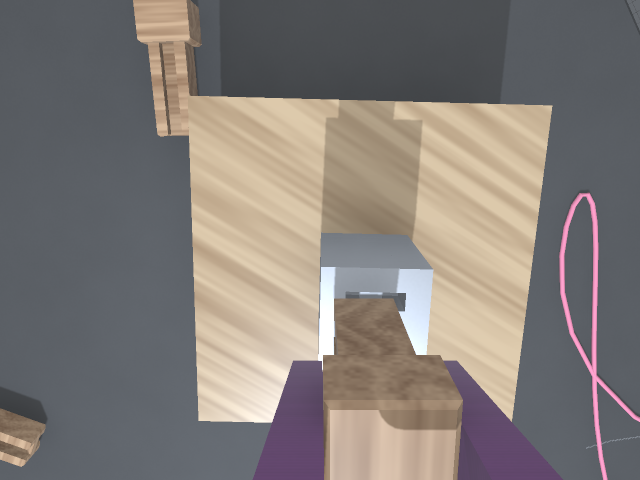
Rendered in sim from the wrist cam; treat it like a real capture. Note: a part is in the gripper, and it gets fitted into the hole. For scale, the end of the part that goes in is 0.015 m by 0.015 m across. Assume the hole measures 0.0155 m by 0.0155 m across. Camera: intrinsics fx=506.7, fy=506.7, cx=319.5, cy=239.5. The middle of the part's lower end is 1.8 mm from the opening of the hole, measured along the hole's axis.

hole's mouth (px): (374, 320)
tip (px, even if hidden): (362, 324)
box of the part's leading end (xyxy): [336, 300, 389, 348]
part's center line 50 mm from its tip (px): (388, 447)
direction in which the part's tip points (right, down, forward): [0.00, -0.23, 0.97]
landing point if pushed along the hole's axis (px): (362, 322)
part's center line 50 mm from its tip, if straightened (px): (388, 447)
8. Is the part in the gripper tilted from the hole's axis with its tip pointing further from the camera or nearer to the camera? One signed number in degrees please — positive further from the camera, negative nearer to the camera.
0
